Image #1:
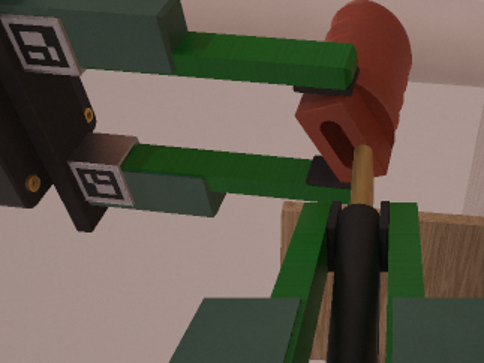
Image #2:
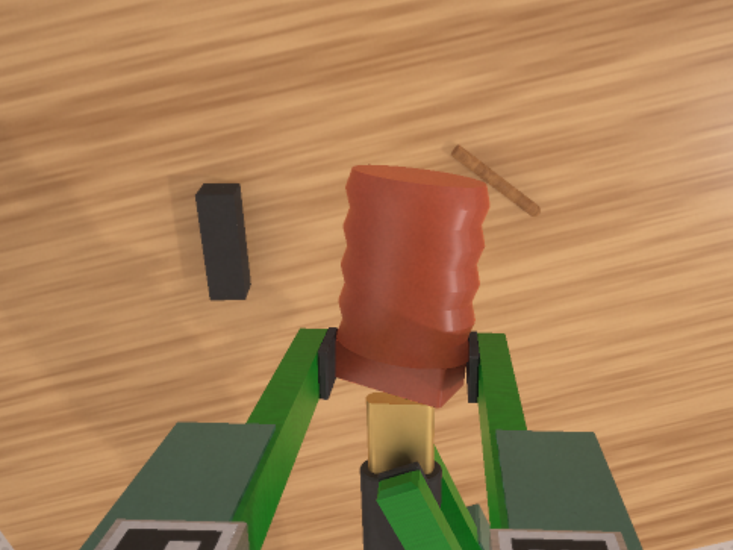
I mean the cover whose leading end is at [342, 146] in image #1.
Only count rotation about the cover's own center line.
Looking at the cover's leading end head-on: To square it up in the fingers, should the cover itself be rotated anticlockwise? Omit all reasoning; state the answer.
no
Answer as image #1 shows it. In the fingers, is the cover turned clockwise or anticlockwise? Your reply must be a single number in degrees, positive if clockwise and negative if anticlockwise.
-23.2
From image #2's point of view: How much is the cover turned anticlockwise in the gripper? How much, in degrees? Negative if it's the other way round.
-23.2
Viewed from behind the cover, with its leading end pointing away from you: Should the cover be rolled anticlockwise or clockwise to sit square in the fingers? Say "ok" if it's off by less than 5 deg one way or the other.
anticlockwise
